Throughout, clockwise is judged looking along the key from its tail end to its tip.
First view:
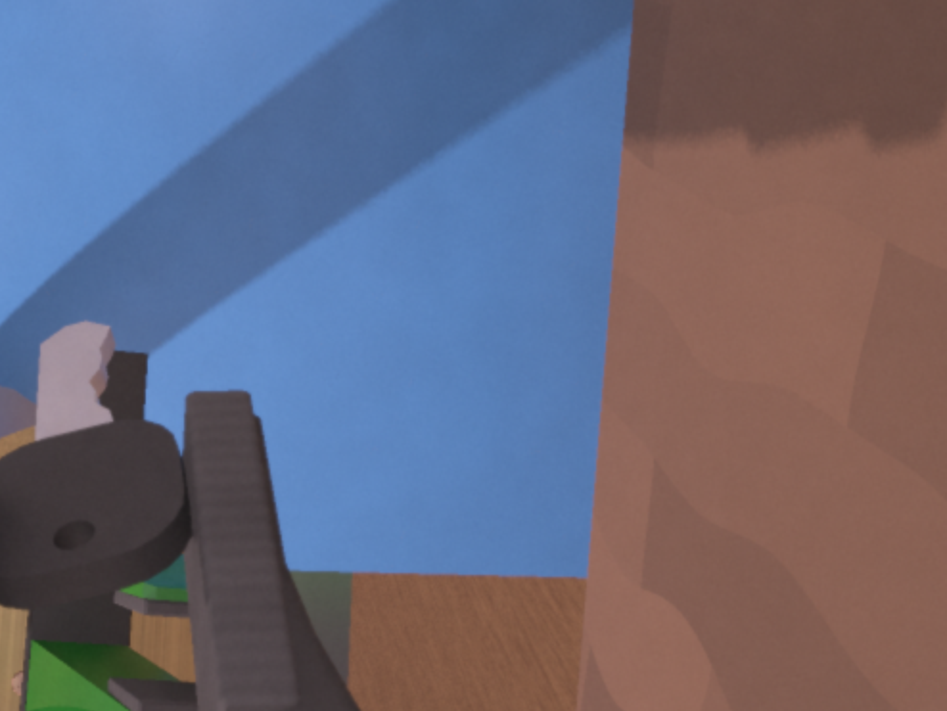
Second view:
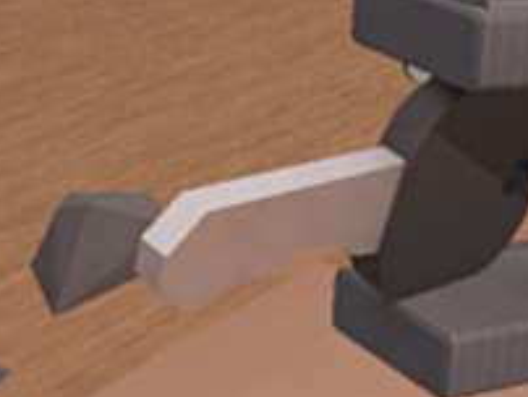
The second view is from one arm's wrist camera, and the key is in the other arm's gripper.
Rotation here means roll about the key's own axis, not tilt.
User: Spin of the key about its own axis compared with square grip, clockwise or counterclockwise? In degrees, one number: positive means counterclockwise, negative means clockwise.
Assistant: +15
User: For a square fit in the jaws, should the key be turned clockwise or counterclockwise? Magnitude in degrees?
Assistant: clockwise, 15 degrees
